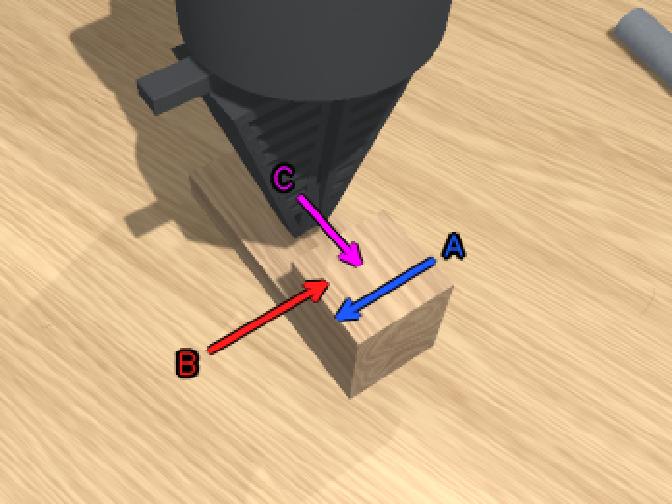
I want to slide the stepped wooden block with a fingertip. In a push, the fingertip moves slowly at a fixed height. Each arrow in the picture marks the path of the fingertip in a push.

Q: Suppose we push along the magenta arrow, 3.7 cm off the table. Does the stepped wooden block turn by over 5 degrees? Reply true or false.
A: false
